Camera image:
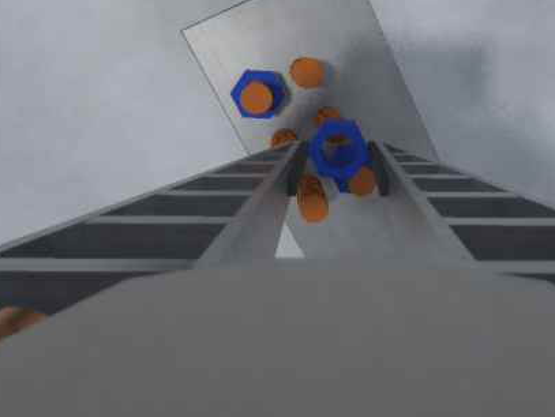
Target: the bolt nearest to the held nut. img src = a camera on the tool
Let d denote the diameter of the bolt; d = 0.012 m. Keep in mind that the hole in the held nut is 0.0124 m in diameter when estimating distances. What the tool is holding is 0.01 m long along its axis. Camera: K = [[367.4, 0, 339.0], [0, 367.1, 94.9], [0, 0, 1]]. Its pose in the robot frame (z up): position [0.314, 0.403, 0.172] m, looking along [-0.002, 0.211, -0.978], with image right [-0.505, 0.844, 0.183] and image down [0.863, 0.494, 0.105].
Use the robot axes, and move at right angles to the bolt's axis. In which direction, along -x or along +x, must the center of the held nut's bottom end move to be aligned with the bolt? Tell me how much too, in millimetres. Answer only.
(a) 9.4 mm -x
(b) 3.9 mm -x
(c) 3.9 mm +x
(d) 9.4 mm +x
b
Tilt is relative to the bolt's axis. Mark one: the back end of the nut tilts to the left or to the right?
left
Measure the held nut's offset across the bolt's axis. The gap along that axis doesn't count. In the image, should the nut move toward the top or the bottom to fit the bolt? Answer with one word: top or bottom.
top
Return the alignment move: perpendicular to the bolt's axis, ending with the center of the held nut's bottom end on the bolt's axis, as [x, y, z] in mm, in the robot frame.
[-3.9, -2.2, 0.0]
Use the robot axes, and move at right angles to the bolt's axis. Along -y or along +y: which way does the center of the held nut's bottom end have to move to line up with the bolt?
-y
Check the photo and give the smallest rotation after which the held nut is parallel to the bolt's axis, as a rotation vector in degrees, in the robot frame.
[-9, -6, 0]
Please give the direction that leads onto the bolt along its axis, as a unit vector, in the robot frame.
[0.00, 0.00, -1.00]
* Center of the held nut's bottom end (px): [338, 144]
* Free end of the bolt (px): [336, 129]
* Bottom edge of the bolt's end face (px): [336, 144]
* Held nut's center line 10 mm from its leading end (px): [338, 151]
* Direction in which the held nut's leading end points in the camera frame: [0.00, -0.12, 0.99]
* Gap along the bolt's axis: 4.9 mm
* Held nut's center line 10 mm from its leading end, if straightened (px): [343, 151]
